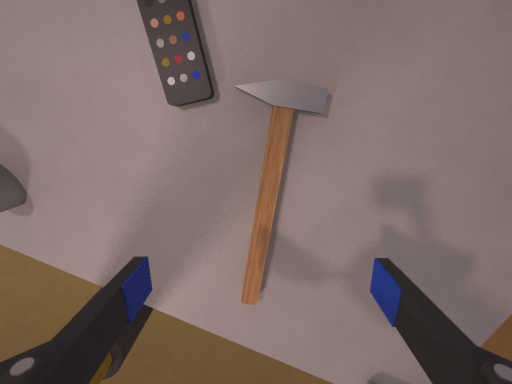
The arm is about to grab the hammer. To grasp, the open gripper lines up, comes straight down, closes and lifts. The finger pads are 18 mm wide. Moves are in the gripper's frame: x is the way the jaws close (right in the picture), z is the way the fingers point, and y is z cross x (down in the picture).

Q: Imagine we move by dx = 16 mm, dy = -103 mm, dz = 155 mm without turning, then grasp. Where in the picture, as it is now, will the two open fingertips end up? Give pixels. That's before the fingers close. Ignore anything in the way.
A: (222, 85) and (333, 84)

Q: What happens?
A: It's held firmly, and lifts cleanly.

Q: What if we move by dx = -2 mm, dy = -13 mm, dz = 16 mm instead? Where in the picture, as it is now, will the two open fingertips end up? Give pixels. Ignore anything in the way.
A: (156, 233) and (358, 234)

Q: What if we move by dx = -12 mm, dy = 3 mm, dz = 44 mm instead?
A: (160, 237) and (323, 238)

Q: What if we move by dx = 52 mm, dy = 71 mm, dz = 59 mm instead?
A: (258, 309) and (396, 310)

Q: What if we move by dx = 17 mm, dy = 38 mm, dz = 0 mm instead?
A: (191, 337) and (396, 340)

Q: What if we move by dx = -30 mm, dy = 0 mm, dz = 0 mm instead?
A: (89, 272) and (309, 274)

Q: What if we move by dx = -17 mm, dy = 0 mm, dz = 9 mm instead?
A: (125, 263) and (331, 264)

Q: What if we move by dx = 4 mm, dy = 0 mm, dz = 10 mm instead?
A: (165, 262) and (371, 264)

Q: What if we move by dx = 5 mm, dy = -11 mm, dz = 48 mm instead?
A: (187, 216) and (350, 216)
